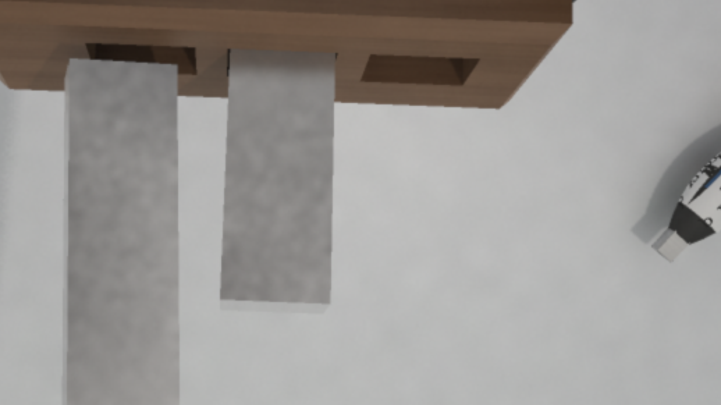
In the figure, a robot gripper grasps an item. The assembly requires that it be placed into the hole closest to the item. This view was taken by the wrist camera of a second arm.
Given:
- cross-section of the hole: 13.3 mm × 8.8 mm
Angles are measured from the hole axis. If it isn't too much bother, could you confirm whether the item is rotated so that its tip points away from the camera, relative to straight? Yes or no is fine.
No
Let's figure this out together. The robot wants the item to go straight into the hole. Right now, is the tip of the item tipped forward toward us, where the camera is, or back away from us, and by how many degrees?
Forward toward us, 4 degrees.
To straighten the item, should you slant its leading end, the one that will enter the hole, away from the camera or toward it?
away
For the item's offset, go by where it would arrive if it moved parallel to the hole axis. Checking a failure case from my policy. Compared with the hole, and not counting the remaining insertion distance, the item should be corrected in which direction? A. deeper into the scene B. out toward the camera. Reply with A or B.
A
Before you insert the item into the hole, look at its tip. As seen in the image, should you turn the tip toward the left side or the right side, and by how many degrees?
The right side, 4 degrees
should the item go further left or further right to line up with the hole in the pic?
further right
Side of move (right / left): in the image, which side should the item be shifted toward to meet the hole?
Right
